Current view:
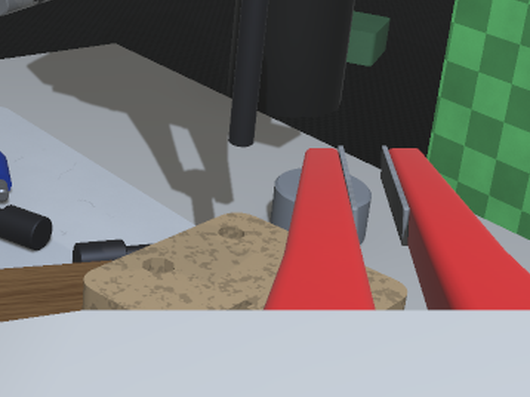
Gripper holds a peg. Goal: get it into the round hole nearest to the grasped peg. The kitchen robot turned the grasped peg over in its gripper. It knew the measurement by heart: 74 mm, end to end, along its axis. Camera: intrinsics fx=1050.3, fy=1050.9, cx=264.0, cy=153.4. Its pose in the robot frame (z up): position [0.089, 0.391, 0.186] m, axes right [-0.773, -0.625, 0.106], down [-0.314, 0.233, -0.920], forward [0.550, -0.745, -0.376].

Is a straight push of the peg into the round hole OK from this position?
Yes. It's lined up and straight, so slide it straight in.
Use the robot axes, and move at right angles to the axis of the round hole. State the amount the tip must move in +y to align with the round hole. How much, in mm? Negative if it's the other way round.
0.0
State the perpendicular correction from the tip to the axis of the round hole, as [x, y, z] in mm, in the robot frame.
[0.0, 0.0, 0.0]
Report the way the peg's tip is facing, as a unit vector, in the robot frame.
[-0.01, 0.00, -1.00]
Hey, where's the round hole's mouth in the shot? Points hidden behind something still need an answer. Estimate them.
x=231, y=232
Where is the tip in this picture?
x=240, y=142
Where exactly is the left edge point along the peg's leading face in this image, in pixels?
x=229, y=141
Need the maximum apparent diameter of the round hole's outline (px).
27 px
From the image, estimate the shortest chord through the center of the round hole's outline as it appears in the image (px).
12 px
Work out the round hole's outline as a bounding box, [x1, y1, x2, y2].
[218, 226, 244, 239]
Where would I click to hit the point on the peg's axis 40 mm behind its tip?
x=253, y=14
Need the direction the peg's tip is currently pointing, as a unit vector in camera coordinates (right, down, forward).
[-0.10, 0.92, 0.37]
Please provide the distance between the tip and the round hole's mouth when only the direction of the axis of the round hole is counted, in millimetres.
30.7 mm
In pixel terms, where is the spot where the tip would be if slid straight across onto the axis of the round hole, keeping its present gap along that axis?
x=240, y=142
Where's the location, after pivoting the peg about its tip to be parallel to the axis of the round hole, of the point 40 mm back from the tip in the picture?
x=254, y=14
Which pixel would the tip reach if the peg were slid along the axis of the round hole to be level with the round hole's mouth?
x=231, y=232
